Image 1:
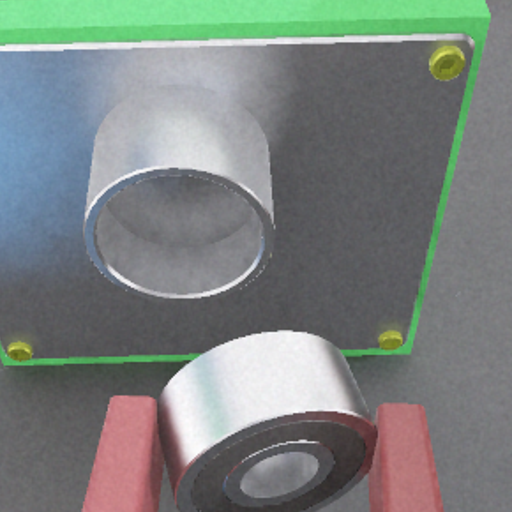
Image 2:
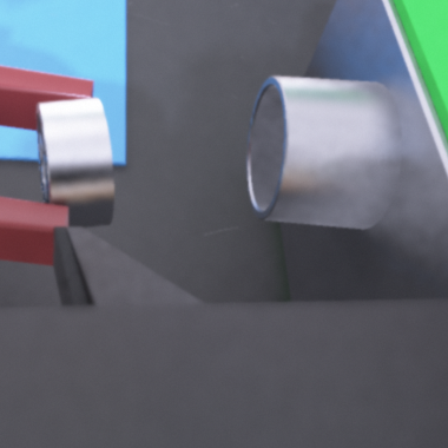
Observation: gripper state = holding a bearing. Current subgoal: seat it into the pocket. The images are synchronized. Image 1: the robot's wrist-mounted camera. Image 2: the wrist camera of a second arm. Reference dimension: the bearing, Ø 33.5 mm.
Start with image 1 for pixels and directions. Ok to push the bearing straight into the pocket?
No. Tilt the bearing's back end 13.6° to the left, pivoting on its leading end. Move the bearing 13.5 mm to the left and 6.5 mm away from the viewer. Then guide it straight in.
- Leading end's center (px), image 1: [253, 399]
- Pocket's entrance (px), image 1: [179, 241]
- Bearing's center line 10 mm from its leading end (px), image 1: [270, 448]
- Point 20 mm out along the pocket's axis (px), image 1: [177, 316]
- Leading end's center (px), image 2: [100, 161]
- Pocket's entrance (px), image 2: [264, 147]
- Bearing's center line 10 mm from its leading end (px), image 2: [63, 164]
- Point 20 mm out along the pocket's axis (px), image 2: [189, 142]
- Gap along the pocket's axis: 43.9 mm
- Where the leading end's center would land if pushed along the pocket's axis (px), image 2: [276, 175]
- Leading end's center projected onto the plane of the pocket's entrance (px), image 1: [246, 218]

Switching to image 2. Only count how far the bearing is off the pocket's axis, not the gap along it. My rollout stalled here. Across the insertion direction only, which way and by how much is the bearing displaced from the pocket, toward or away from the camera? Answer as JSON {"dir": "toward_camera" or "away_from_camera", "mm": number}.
{"dir": "toward_camera", "mm": 13.2}

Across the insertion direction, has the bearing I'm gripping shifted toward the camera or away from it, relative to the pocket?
It has shifted toward the camera.
